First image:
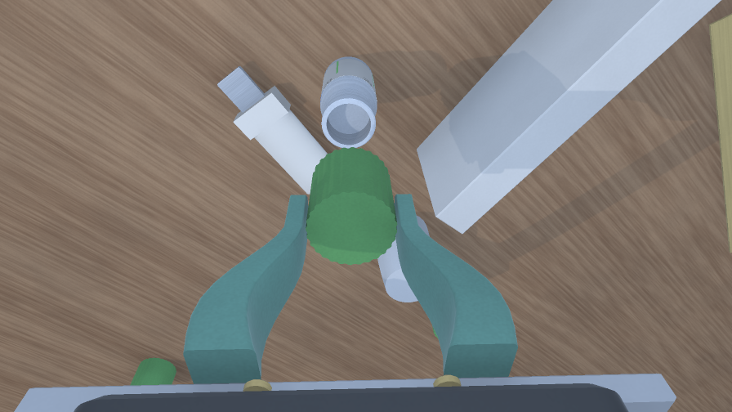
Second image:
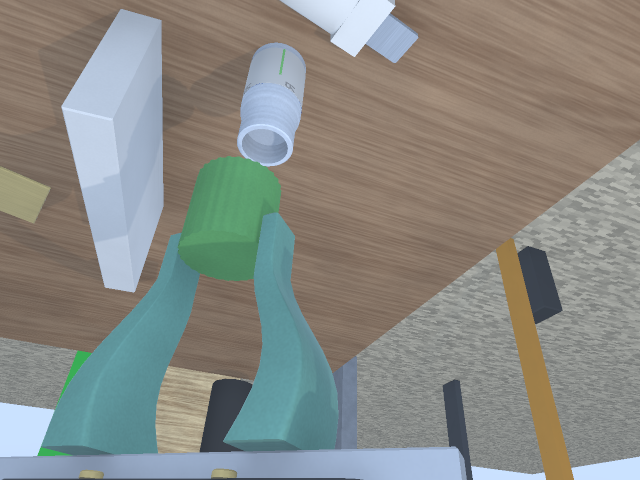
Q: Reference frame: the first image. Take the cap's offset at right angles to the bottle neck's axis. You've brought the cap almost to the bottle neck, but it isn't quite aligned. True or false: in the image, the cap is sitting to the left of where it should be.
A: False

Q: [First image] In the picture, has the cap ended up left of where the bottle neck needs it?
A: No

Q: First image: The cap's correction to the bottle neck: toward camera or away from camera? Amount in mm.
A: Toward camera, 10 mm.
